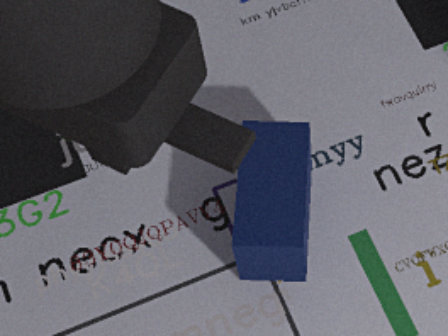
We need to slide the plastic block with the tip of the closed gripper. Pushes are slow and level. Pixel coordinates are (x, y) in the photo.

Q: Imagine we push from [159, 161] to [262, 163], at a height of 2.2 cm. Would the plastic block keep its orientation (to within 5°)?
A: No.
